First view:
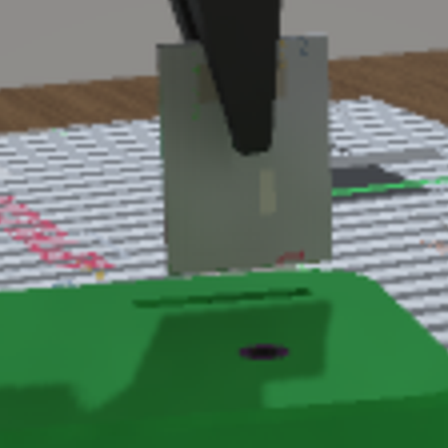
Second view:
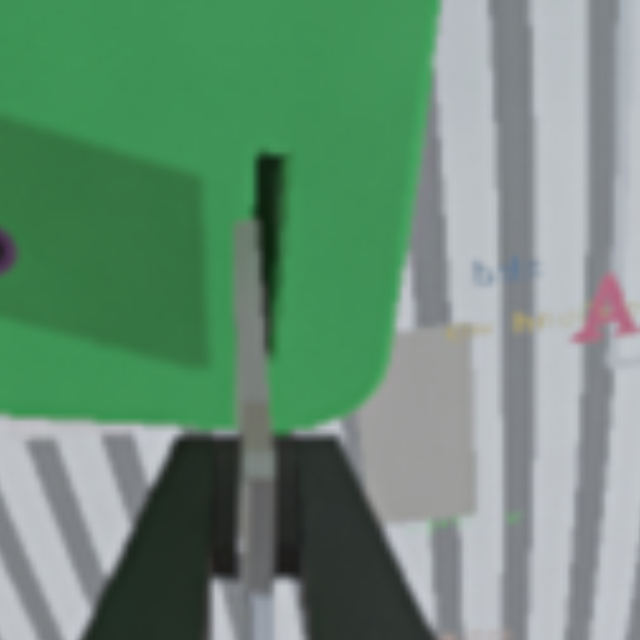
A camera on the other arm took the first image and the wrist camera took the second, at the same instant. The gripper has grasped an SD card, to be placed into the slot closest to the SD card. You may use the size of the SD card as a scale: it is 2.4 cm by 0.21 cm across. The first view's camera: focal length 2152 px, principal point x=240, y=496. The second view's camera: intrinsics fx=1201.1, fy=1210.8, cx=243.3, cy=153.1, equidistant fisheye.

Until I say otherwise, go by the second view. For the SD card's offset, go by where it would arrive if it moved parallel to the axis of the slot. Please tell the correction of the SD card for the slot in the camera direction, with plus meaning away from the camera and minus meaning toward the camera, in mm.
-3.6 mm
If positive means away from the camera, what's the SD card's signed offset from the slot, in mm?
+3.6 mm
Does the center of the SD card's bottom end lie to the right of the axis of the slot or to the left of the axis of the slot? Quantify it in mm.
1.8 mm left
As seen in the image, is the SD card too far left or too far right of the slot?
Too far left
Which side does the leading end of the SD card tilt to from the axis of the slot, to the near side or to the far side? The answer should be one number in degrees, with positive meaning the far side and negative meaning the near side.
0
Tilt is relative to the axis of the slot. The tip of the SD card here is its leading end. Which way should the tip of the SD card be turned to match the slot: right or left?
Right
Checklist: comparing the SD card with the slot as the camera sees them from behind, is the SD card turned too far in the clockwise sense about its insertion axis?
No
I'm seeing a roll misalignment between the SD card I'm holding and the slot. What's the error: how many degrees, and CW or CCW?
3° CCW
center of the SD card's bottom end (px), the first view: x=250, y=267
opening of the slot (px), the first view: x=223, y=298
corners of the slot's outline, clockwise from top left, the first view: x=136, y=301, x=304, y=289, x=309, y=294, x=139, y=307
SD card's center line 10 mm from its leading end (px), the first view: x=247, y=198
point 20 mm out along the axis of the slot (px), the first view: x=219, y=160
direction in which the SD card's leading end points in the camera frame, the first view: [0.03, 0.95, 0.31]
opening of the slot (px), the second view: x=264, y=262
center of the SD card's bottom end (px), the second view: x=245, y=321
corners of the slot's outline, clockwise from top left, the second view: x=255, y=155, x=286, y=156, x=271, y=357, x=244, y=356
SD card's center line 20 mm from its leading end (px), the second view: x=254, y=472
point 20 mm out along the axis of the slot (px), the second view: x=265, y=404
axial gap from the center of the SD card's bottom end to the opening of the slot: 4.6 mm
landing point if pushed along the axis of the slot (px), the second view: x=245, y=291
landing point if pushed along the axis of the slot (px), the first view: x=250, y=299
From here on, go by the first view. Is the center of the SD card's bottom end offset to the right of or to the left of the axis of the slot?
right
